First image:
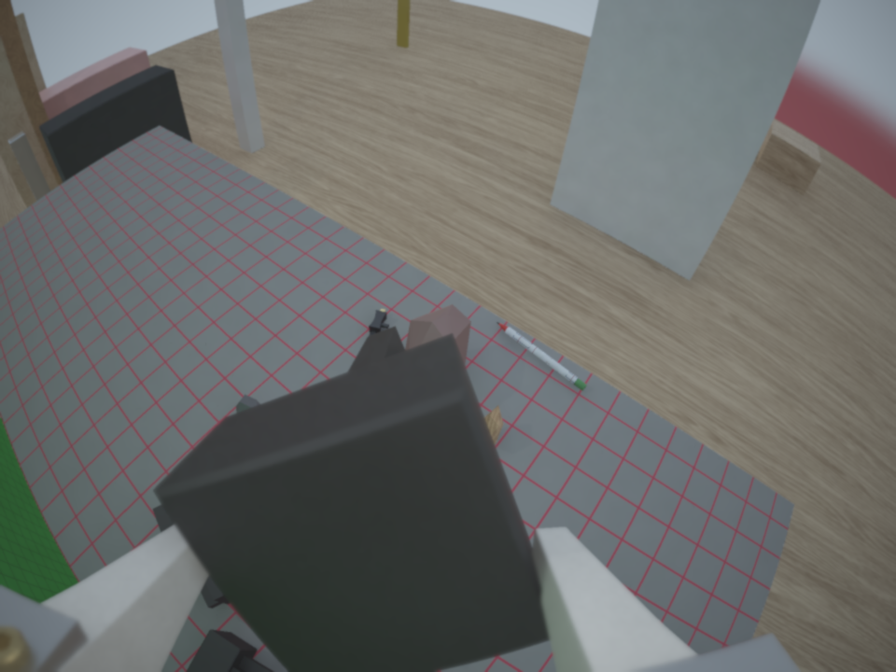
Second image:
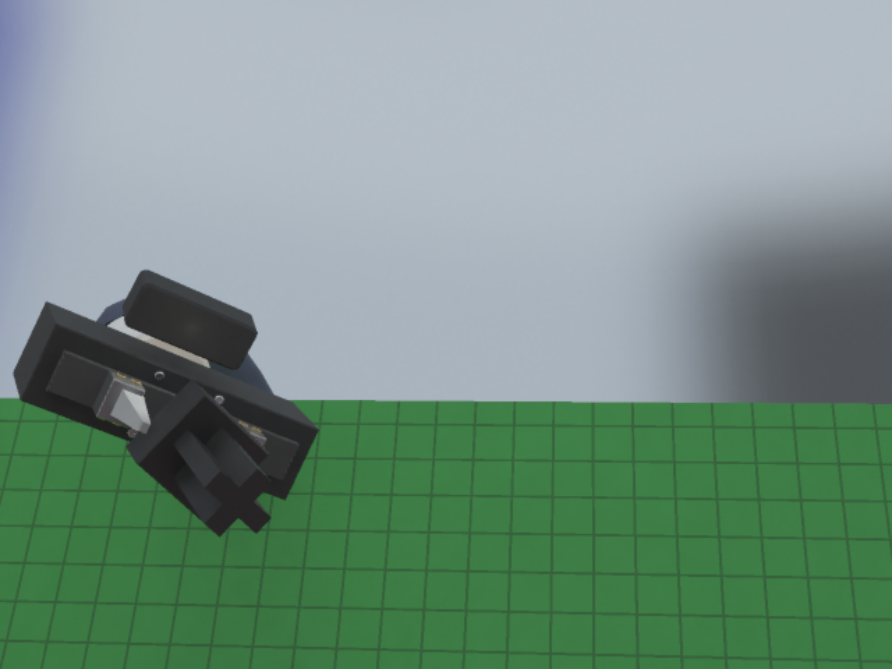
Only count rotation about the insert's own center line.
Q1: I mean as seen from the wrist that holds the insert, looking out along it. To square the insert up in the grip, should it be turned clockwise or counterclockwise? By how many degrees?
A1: 21° clockwise
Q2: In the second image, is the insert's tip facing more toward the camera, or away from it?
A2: Toward
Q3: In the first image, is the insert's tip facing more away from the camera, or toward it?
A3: Away
